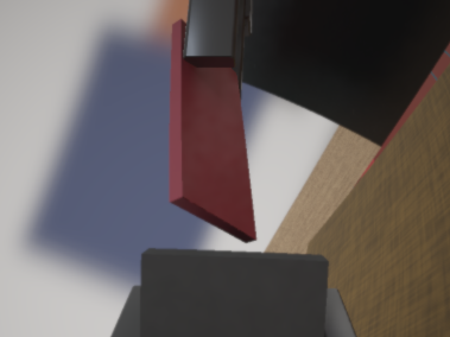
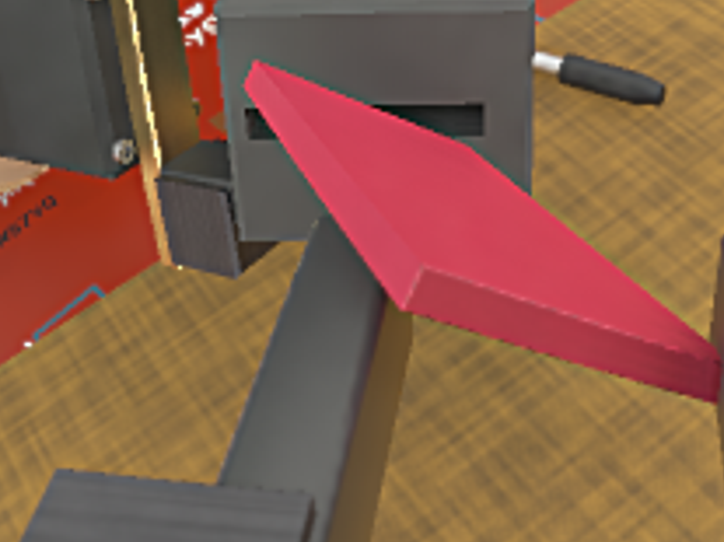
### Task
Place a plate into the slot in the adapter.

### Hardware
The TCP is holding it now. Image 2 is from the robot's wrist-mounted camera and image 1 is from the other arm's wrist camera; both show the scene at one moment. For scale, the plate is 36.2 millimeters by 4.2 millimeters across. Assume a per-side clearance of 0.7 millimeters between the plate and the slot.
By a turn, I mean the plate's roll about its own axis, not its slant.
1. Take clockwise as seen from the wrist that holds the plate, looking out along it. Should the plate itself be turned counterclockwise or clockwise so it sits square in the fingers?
Counterclockwise

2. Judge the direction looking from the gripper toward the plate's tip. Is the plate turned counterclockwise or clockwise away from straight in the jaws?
Clockwise

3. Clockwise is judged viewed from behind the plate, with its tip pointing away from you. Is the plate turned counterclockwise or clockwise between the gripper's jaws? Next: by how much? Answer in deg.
Clockwise, 26.9 deg

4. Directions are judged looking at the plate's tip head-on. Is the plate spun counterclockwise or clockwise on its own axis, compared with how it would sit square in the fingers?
Counterclockwise
